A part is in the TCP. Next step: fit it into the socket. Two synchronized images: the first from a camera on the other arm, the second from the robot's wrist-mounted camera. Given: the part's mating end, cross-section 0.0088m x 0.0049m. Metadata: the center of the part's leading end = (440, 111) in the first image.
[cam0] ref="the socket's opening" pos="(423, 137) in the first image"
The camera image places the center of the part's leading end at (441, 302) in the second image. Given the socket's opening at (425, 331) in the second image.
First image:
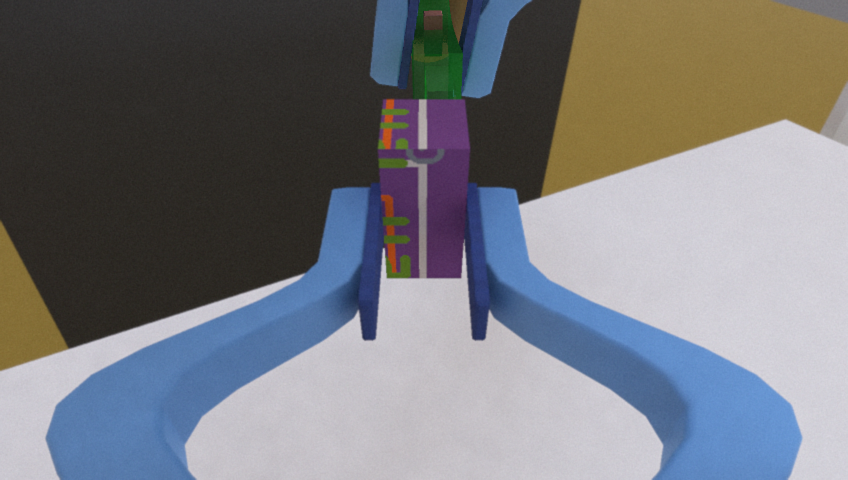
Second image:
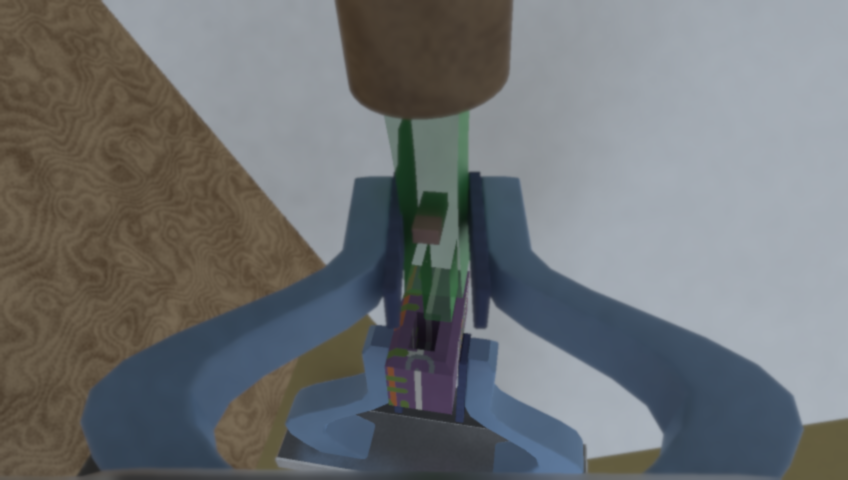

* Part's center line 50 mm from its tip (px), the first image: (427, 11)
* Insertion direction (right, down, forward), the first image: [0.00, 0.68, -0.73]
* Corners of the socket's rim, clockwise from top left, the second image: (416, 311), (441, 314), (434, 351), (408, 348)
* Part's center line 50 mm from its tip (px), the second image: (427, 43)
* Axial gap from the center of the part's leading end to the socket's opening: 9 mm
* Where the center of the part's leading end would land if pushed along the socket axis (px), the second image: (441, 332)
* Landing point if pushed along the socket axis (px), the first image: (441, 138)
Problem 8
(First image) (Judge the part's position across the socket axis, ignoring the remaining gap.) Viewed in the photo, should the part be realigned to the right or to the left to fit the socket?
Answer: Left
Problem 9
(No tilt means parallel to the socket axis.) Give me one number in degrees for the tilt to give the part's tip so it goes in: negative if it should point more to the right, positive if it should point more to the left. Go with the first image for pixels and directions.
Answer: +2.6°
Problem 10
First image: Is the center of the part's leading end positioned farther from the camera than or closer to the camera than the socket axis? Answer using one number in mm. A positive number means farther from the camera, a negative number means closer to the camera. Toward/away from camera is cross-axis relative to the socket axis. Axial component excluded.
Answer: 0
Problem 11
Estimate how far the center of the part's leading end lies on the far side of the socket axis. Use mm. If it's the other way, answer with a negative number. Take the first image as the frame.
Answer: 0
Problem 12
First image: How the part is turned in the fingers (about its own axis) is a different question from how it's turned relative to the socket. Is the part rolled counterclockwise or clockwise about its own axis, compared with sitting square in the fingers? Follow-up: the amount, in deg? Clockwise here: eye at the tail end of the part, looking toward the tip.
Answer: Clockwise, 9.7°
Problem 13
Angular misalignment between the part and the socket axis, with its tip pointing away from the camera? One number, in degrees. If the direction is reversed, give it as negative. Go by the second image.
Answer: -0.7
